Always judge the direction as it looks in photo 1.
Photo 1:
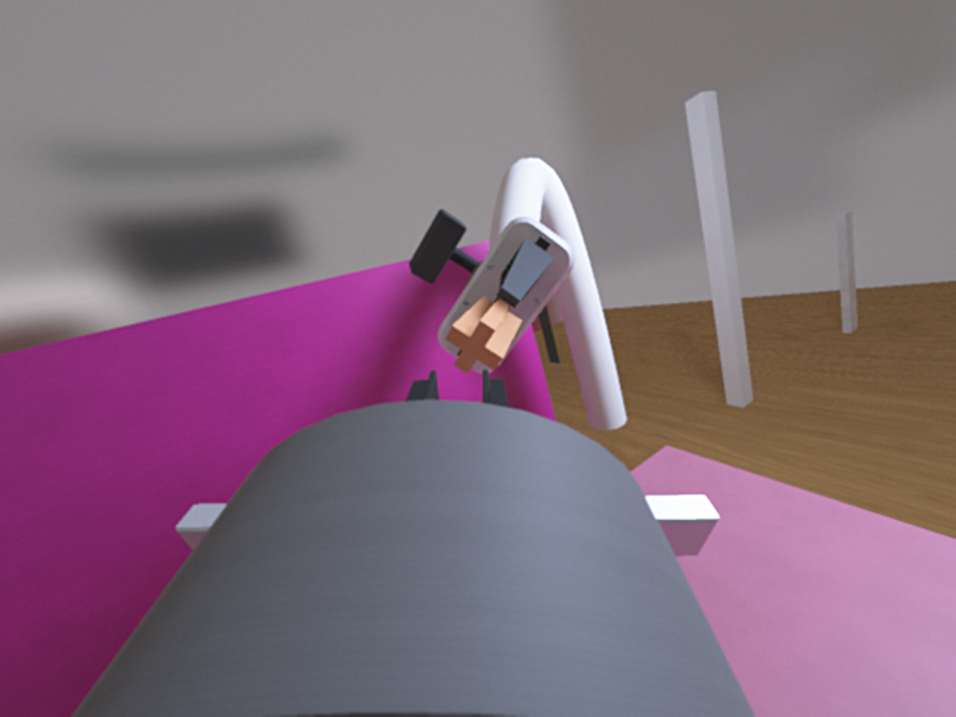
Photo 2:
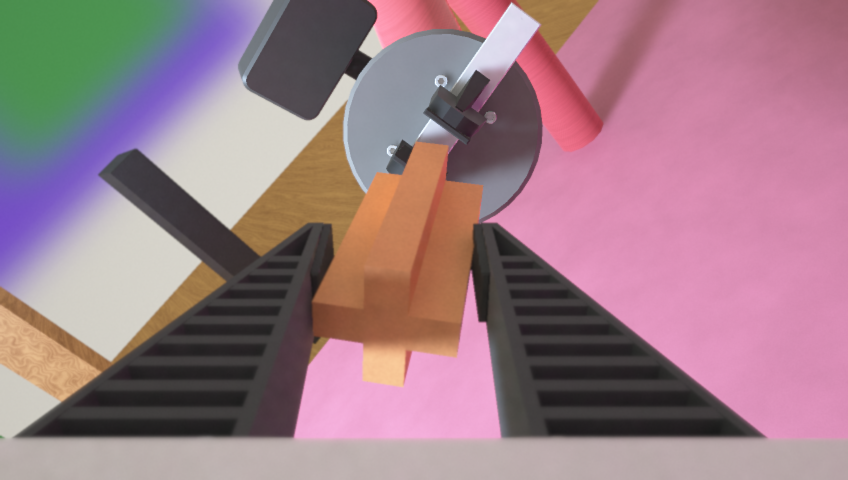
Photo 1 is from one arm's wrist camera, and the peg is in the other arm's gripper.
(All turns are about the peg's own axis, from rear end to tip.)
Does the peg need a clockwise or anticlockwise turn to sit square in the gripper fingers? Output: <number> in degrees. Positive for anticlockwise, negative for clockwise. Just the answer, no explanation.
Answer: -3
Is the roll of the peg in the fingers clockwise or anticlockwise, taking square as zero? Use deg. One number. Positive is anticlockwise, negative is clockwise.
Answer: 3
